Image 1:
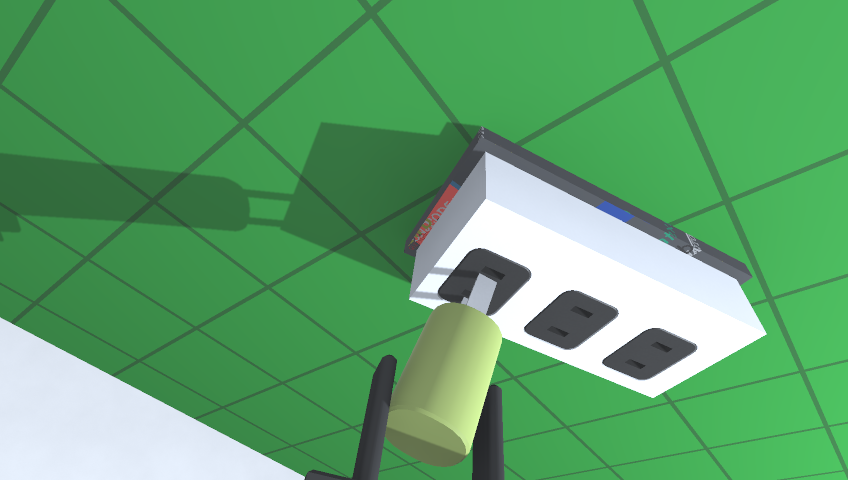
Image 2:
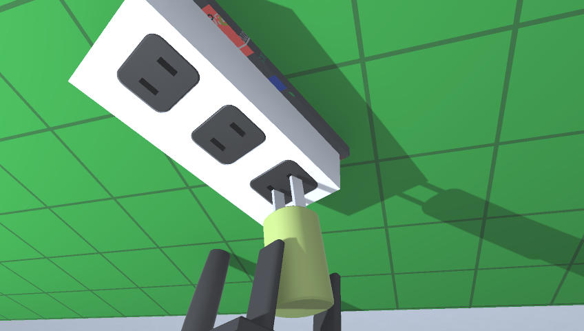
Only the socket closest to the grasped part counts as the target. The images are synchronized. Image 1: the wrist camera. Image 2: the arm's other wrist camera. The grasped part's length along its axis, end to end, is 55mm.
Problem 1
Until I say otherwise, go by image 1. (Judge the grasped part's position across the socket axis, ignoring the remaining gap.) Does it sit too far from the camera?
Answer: Yes.

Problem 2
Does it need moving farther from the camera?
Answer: No.

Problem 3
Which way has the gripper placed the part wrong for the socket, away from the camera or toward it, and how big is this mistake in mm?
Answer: Away from the camera, 2 mm.

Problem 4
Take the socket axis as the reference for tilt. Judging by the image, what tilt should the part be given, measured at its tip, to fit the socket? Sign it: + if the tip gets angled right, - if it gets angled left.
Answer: -14°

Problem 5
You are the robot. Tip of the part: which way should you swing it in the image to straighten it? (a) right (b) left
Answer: b

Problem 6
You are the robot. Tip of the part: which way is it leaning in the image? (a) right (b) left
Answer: a

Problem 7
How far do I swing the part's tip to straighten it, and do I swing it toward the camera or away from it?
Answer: 5°, toward the camera

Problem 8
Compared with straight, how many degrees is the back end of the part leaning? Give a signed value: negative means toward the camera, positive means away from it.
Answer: -5°

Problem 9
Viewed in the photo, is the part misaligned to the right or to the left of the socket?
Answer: Left

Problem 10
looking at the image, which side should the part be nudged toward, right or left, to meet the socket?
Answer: right

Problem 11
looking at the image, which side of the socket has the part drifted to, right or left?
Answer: left

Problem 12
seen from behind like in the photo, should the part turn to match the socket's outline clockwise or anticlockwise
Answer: clockwise

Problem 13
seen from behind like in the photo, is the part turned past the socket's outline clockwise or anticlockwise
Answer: anticlockwise
